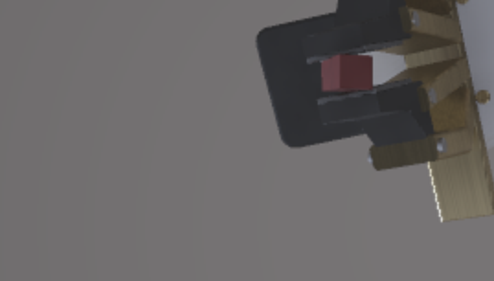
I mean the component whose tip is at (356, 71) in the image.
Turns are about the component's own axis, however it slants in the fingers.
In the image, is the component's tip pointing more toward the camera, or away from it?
Toward

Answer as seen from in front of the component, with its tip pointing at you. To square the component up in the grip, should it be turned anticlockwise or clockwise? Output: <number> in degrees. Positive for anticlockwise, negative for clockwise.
14

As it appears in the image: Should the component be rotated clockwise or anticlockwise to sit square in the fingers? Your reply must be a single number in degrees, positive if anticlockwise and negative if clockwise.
14
